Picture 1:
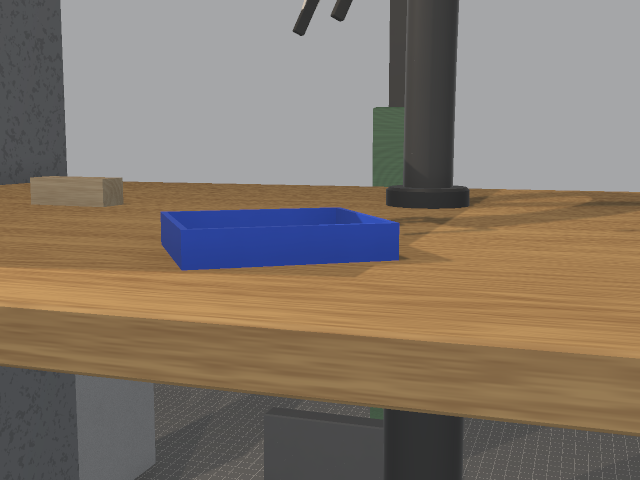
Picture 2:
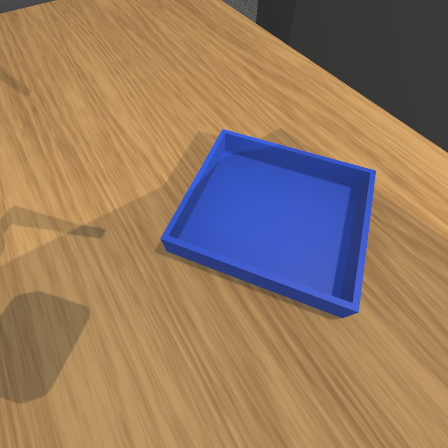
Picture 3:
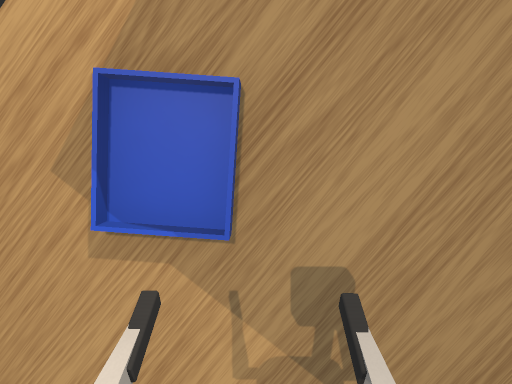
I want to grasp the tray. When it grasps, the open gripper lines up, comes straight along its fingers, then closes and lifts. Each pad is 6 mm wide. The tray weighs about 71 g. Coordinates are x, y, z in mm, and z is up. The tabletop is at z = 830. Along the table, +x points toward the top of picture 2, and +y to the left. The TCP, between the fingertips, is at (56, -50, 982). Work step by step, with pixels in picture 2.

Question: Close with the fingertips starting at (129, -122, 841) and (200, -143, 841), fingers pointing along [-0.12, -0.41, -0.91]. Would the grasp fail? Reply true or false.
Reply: Open fingertips: (265, 187) and (282, 126)
Their height above the table: 11 mm
Way in: clear.
The fingers overlap it by 13 mm from their tips.
Width at the pads: 4 mm
Once gripped, the pads press on it head-on.
Weight: about 71 g
Center of mass: (272, 213)
The pads can hold that.
Answer: false
